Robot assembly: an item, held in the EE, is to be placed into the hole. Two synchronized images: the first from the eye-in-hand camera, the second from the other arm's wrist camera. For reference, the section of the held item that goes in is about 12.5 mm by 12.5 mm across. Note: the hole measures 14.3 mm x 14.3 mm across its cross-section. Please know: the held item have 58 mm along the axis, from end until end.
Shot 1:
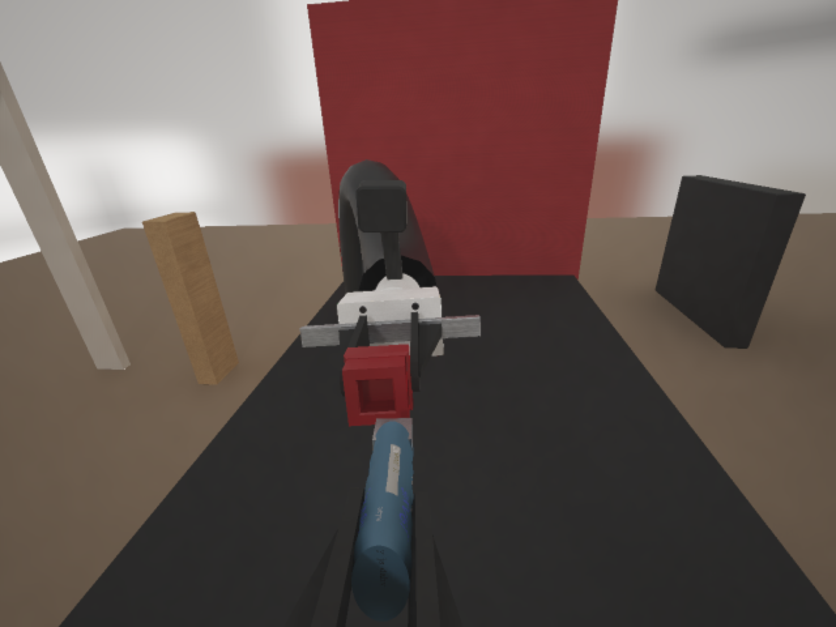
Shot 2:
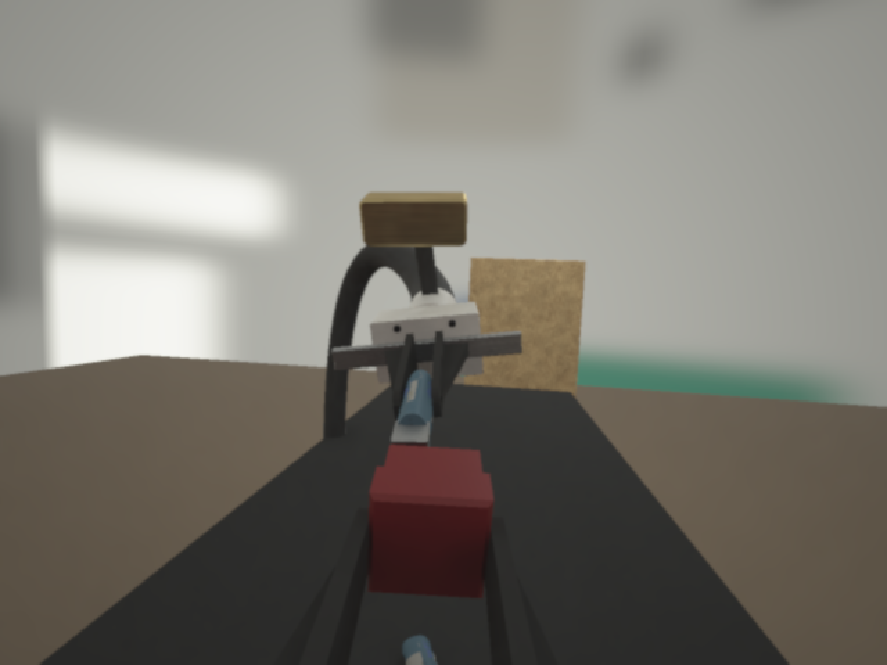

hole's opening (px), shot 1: [376, 396]
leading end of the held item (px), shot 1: [394, 433]
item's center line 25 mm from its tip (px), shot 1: [390, 480]
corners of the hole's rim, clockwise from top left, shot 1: [356, 381], [392, 379], [394, 411], [360, 413]
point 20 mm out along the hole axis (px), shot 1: [370, 422]
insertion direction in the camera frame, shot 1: [-0.01, -0.25, 0.97]
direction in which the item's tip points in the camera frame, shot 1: [-0.01, -0.25, 0.97]
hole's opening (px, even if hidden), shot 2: [432, 486]
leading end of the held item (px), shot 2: [409, 456]
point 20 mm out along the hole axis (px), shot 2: [434, 448]
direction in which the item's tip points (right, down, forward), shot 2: [-0.01, 0.27, -0.96]
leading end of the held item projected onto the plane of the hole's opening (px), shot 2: [402, 496]
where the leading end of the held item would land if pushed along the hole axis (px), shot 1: [397, 405]
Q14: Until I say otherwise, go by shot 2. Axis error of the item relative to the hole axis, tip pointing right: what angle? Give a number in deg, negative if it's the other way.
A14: 0
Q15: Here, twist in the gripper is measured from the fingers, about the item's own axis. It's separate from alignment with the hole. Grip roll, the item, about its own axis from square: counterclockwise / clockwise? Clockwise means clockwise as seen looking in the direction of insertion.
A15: counterclockwise
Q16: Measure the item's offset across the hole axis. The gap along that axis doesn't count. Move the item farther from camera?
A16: No
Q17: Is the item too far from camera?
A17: Yes
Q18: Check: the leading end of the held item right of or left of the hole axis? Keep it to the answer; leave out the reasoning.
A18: left
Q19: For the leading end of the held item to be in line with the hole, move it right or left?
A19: right
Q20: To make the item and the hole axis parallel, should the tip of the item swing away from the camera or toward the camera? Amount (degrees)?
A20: 0°
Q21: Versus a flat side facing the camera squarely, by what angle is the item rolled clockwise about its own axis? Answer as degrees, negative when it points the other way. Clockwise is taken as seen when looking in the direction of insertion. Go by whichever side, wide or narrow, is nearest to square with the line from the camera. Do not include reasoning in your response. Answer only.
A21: 9
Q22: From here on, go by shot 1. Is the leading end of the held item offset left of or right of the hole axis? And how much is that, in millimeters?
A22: 9 mm right
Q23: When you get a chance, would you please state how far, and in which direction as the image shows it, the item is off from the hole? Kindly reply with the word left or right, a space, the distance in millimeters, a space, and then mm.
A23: right 9 mm
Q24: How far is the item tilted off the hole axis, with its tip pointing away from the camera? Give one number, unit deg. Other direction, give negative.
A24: 0
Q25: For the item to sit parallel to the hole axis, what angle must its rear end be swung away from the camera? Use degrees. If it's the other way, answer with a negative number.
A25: 0
